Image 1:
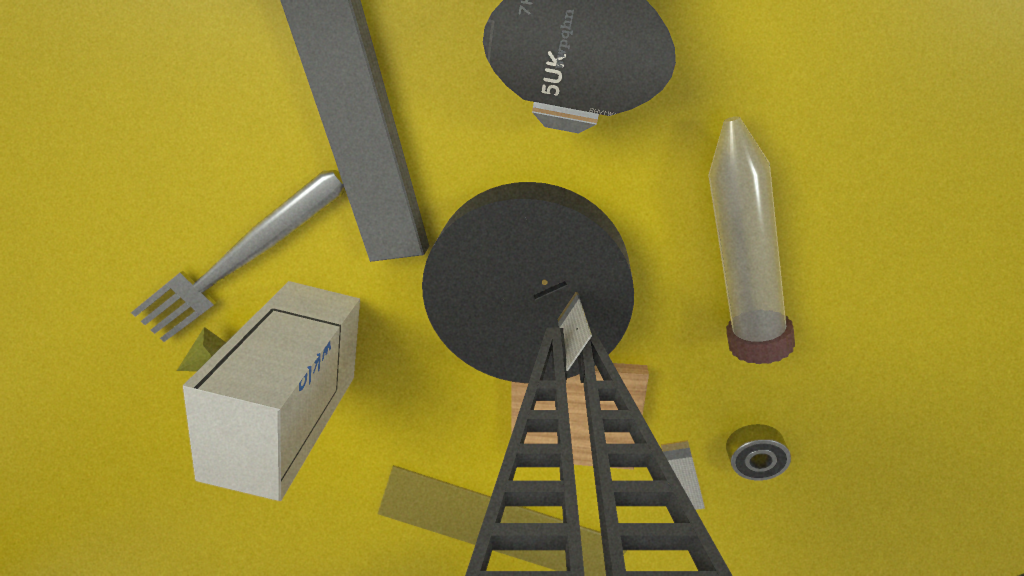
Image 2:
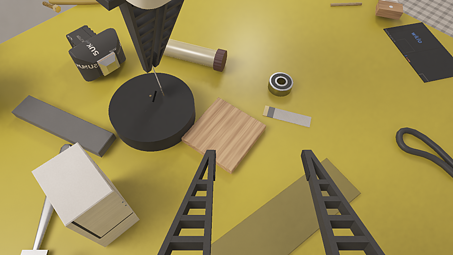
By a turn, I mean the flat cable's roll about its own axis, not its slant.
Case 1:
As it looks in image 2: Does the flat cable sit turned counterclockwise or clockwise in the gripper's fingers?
Clockwise
